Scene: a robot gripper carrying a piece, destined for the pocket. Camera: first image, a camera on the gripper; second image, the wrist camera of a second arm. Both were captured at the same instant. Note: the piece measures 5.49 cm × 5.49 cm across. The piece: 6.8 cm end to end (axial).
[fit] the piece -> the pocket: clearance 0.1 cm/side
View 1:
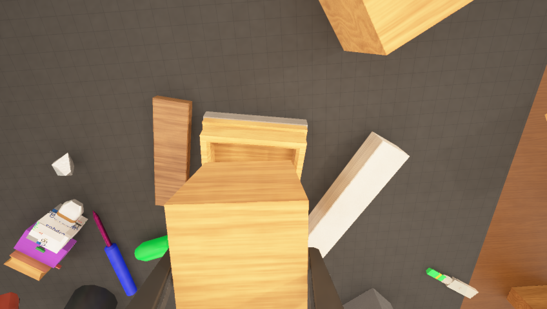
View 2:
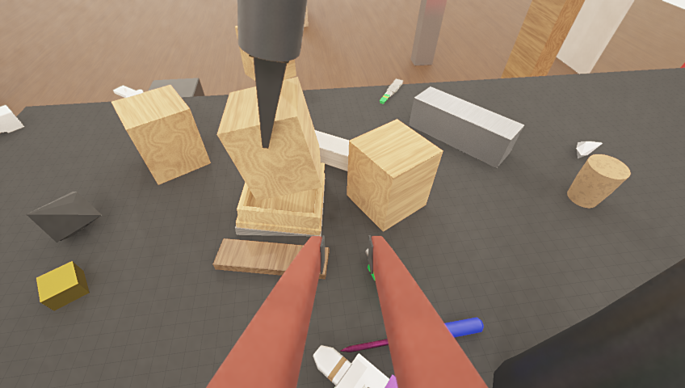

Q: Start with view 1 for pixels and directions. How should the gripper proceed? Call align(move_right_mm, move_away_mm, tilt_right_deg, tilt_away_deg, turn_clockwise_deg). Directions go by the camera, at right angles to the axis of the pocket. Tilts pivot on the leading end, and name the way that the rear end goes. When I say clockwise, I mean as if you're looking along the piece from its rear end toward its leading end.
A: align(-0.4, -3.9, 1, 20, 6)
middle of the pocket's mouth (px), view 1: x=251, y=181
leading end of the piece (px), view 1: x=249, y=201
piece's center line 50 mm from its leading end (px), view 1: x=243, y=242
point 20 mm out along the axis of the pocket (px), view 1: x=249, y=200
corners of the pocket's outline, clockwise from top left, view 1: x=209, y=143, x=296, y=150, x=286, y=213, x=212, y=208
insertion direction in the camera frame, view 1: [-0.01, -0.53, 0.85]
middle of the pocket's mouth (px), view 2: x=284, y=184
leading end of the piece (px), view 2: x=289, y=171
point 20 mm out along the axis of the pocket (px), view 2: x=285, y=167
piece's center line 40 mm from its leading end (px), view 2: x=273, y=134
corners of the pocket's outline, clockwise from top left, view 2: x=258, y=159, x=318, y=166, x=314, y=211, x=245, y=204
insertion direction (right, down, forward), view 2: [-0.15, 0.67, 0.73]
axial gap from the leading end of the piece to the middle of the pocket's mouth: 1.6 cm
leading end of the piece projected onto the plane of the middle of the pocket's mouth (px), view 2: x=289, y=184
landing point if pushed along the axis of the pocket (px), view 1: x=251, y=185

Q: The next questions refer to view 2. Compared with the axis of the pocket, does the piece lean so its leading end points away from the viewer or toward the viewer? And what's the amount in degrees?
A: toward, 1.9 deg

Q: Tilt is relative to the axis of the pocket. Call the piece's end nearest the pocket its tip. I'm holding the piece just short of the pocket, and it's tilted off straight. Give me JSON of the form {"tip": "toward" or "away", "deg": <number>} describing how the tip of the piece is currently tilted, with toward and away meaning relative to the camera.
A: {"tip": "toward", "deg": 1.9}

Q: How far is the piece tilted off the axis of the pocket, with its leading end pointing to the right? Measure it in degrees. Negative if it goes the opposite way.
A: 19.9

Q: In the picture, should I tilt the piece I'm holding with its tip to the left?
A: Yes
